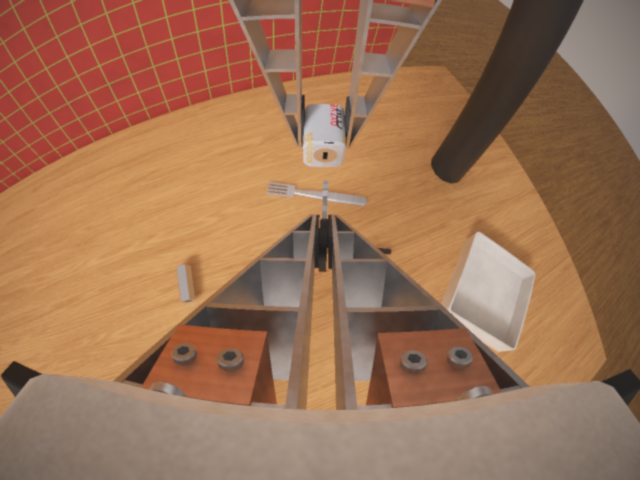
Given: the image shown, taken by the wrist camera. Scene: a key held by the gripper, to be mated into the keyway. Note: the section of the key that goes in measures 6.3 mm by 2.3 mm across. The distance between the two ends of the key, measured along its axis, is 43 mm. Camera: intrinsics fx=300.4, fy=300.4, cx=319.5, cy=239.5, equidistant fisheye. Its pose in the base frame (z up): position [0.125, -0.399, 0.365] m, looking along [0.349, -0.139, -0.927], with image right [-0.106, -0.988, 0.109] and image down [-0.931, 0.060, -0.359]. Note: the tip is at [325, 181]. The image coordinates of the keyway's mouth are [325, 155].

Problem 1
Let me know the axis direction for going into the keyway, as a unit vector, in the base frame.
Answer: [0.99, -0.11, 0.02]
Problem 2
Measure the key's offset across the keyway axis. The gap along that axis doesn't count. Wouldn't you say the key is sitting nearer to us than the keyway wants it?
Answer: Yes
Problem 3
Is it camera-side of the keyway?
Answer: Yes.
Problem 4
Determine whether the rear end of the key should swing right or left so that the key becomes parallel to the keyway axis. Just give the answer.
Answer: right
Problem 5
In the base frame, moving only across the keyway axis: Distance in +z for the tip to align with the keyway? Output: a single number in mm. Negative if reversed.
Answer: -2.9
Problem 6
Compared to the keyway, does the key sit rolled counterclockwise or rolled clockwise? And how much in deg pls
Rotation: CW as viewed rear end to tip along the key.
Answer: Can't tell exactly from this view: somewhere between 15.0° clockwise and 18.0° counterclockwise. A closer look or another angle would help.
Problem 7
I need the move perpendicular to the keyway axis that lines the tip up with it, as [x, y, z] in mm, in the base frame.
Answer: [0.0, -0.1, -2.9]
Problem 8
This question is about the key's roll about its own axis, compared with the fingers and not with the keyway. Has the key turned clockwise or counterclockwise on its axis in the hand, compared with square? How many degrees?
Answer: Can't tell exactly from this view: somewhere between 7.0° clockwise and 26.0° counterclockwise. A closer look or another angle would help.
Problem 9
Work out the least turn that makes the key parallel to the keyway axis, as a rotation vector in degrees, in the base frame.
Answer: [0, 0, 2]
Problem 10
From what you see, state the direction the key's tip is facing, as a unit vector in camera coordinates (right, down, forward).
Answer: [0.04, -0.94, 0.35]
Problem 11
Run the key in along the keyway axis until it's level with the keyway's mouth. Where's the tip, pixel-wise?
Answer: [325, 152]
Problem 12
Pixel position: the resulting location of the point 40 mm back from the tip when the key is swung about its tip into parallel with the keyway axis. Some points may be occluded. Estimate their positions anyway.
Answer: [325, 262]
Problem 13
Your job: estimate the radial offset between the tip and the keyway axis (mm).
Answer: 2.9 mm
